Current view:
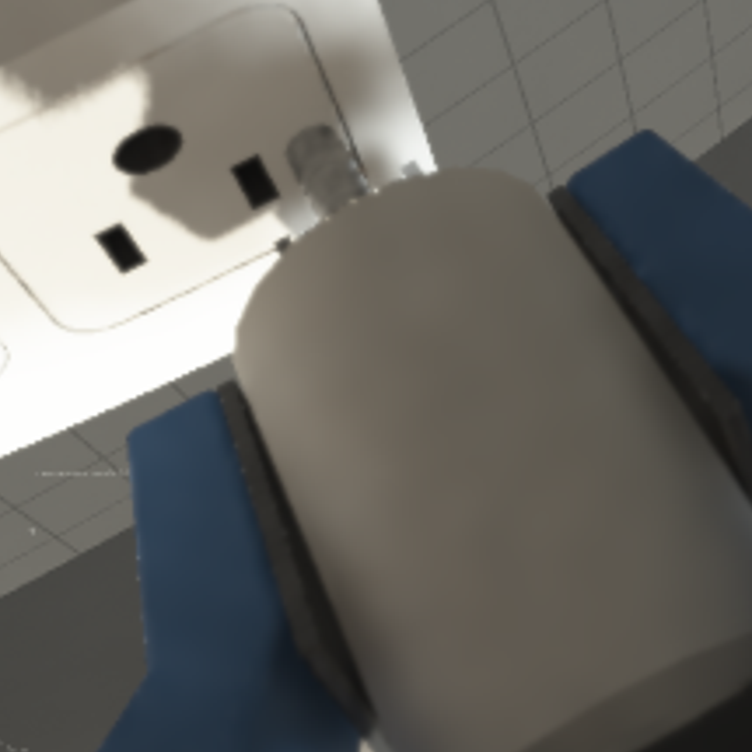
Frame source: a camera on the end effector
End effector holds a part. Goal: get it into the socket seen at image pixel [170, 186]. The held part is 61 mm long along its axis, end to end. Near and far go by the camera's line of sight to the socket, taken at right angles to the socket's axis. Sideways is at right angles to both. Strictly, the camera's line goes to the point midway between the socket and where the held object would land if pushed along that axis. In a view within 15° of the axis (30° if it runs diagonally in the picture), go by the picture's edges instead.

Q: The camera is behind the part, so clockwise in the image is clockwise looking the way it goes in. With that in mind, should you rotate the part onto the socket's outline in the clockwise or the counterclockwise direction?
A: Rotate it in the clockwise direction.
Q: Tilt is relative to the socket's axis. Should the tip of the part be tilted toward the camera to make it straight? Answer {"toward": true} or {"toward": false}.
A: {"toward": true}
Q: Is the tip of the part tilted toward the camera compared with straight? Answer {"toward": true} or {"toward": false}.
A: {"toward": false}
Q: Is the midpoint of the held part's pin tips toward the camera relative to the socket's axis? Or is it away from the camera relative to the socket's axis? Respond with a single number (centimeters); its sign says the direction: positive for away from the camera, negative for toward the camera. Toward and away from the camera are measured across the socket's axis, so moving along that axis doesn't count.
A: 0.83
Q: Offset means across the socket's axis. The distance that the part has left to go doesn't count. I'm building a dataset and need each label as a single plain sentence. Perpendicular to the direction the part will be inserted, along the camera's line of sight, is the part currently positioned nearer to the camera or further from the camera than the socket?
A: It is positioned further from the camera.
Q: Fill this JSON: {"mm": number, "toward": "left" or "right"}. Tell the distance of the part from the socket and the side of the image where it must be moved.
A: {"mm": 12.5, "toward": "left"}
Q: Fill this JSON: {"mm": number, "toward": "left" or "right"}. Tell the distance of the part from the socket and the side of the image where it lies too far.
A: {"mm": 12.5, "toward": "right"}
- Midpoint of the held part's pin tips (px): (334, 185)
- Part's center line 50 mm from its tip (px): (591, 661)
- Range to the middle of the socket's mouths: 12.7 cm
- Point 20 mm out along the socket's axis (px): (253, 384)
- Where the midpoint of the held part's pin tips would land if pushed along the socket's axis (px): (327, 171)
